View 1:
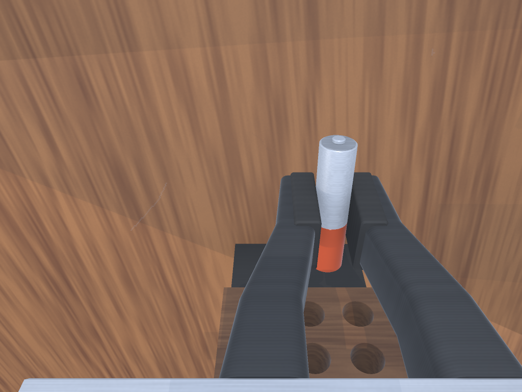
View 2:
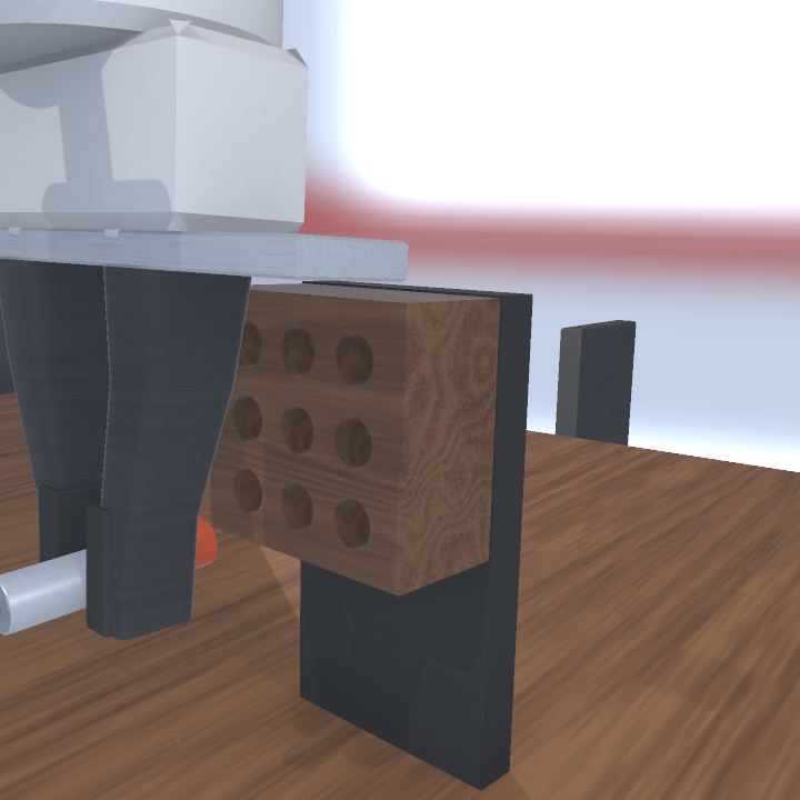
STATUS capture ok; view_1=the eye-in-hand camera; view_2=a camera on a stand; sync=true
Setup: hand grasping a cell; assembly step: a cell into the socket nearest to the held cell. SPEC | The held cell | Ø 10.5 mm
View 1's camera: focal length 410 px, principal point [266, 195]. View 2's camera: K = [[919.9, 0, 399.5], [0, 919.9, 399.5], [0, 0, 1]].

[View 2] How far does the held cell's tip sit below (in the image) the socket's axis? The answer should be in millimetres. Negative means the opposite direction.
1.9
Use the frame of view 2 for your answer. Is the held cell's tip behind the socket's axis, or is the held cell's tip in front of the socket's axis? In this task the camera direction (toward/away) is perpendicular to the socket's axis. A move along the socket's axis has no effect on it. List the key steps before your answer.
View 2: leading end at [203, 539], socket at [296, 506]
View 1: leading end at [325, 262], socket at [309, 313]
Let g be the gap along the axis, d the offset away from view 2's camera, and s the offset downward in view 2
s ≈ 1.9 mm
In view 2 it looks 20.5 mm out along the axis: 0.77 g + 0.63 d = 20.5
In view 1 it looks 3.8 mm across the axis (right is positive): 0.86 d - 0.52 s = 3.8
Solving: g = 22.1 mm, d = 5.6 mm
Final answer: Behind
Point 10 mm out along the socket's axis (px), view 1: [311, 294]
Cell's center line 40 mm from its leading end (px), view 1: [337, 155]
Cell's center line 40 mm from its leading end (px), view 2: [18, 600]
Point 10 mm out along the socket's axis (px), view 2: [261, 515]
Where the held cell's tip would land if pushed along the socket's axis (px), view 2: [283, 518]
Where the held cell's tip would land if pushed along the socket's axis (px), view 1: [320, 304]
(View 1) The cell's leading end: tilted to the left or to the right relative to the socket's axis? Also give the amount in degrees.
0°
